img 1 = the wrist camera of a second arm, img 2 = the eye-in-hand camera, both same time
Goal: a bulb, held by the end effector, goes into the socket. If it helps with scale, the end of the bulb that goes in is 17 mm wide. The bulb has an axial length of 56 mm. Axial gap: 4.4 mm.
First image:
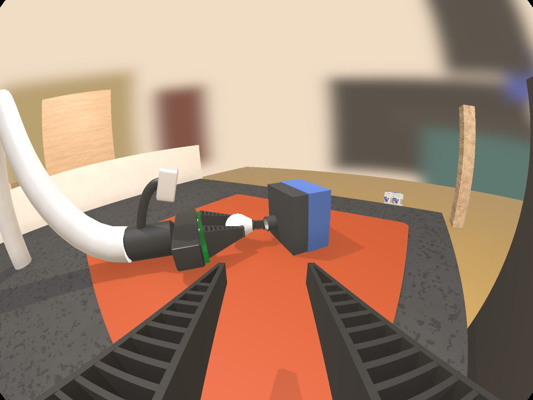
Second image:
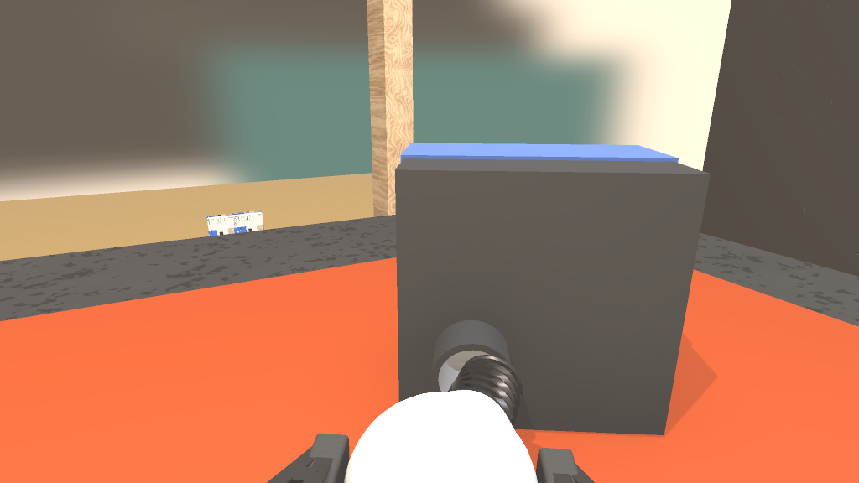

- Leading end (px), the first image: (264, 224)
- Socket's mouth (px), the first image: (266, 223)
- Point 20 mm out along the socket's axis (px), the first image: (253, 226)
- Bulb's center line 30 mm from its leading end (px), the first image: (243, 225)
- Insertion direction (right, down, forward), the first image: [0.93, -0.16, 0.33]
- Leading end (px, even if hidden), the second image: (491, 383)
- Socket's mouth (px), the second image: (472, 380)
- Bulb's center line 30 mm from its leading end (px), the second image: (454, 463)
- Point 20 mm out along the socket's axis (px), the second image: (474, 430)
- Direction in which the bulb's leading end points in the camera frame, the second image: [0.36, -0.28, 0.89]
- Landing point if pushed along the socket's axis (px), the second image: (490, 373)
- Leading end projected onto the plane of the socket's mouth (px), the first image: (267, 223)

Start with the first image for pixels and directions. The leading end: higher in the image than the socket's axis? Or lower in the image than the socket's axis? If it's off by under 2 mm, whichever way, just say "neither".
neither

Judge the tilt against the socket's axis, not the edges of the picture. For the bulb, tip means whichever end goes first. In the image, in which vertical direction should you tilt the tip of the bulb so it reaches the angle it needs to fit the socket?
Up

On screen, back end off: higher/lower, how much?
Higher, 8°

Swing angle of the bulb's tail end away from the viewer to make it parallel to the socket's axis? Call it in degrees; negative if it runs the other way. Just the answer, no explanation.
-16

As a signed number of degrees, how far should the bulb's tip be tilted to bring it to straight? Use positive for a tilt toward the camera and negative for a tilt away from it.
-16°

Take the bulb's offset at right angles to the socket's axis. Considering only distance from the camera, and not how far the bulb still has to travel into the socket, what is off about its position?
It is too close to the camera
